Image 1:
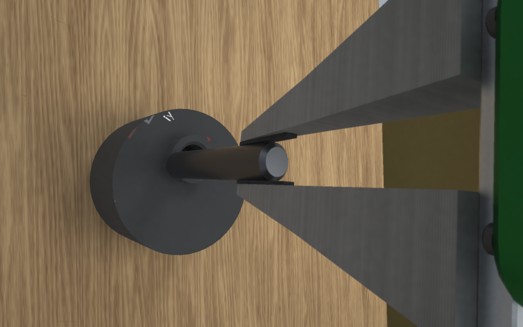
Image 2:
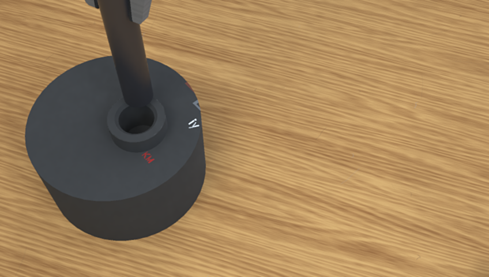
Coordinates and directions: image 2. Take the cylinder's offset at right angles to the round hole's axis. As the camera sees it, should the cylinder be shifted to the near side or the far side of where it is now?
the near side
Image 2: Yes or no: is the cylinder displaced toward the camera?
No
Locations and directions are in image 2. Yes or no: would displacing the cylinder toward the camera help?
Yes
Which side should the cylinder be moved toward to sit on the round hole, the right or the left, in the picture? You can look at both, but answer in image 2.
left
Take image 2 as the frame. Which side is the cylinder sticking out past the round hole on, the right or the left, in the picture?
right
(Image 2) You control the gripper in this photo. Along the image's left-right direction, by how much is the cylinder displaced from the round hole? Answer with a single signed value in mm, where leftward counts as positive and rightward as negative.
-4 mm
